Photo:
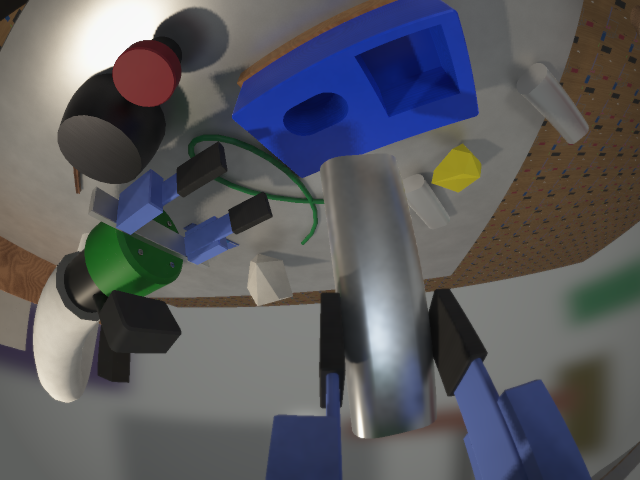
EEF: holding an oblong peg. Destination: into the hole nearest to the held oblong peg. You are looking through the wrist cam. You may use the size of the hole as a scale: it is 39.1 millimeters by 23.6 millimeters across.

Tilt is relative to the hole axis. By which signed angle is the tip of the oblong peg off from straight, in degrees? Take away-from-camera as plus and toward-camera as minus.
-11°
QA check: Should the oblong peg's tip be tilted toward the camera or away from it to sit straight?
The tip should be tilted 11° away from the camera.
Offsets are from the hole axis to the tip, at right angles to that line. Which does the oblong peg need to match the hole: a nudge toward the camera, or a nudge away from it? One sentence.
It needs a nudge away from the camera.
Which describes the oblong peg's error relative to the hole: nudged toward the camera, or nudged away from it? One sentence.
It's nudged toward the camera.
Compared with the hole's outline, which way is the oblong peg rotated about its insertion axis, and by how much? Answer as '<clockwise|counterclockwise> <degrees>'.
clockwise 31
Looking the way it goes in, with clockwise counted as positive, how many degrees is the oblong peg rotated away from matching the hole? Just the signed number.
+31
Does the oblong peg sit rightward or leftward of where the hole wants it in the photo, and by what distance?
Rightward, 19 mm
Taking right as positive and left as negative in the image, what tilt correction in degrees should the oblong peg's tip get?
4°
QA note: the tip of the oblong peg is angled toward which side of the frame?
Left
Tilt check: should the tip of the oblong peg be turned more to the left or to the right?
right
